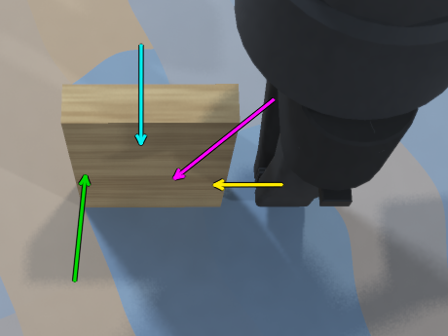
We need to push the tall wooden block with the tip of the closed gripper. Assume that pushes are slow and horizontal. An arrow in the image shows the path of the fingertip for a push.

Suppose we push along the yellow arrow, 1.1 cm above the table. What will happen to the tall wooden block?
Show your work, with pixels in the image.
The push goes from (281, 184) to (214, 184).
In the image, it goes mostly left.
The center of mass is at (151, 153). Projected to the push's height, it's at (151, 184).
The push's line passes through the center of mass.
Pushing left, through the center of mass, slides it with almost no turn.
Answer: It slides along with almost no turn.
